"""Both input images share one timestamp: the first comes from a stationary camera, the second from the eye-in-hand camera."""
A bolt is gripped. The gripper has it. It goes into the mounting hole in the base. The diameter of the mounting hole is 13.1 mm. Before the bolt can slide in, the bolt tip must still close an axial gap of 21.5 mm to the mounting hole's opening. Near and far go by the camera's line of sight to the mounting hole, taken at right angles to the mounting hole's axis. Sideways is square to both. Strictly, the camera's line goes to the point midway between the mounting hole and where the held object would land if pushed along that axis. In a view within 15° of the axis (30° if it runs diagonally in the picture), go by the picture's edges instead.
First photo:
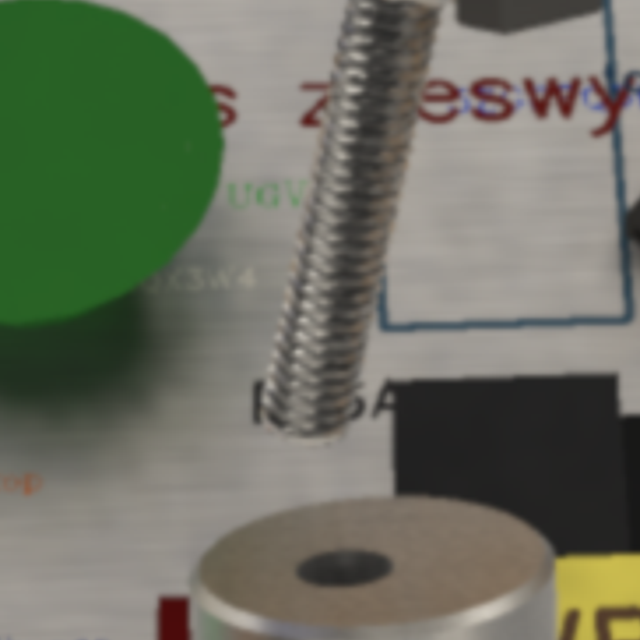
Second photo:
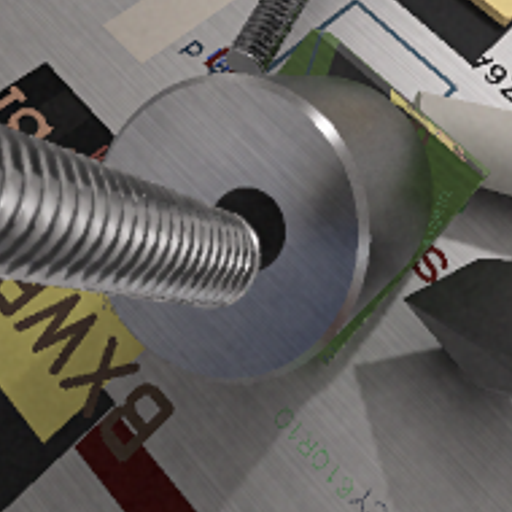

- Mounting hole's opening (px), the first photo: [344, 568]
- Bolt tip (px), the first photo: [304, 423]
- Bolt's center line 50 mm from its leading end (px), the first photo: [379, 79]
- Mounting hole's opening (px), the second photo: [246, 229]
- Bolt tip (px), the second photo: [220, 260]
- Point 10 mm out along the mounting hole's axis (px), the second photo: [218, 241]
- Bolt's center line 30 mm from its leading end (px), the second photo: [78, 222]
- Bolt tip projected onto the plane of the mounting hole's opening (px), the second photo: [282, 230]
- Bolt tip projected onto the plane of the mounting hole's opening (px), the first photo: [310, 581]
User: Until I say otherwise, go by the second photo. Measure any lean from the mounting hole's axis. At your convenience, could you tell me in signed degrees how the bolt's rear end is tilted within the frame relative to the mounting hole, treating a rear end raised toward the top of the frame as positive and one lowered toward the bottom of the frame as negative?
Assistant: +17°
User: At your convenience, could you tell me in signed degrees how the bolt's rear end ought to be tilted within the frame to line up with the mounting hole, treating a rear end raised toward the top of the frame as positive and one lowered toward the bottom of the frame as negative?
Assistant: -17°
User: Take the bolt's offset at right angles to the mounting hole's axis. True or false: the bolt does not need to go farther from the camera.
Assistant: False
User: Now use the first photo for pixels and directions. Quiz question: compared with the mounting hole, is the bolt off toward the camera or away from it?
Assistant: Toward it
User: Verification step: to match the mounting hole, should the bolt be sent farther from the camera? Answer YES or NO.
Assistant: YES
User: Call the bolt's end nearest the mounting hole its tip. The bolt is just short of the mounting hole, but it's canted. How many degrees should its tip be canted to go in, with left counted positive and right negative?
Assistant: -13°
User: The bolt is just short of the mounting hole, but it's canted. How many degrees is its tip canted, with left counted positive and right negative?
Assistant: +13°
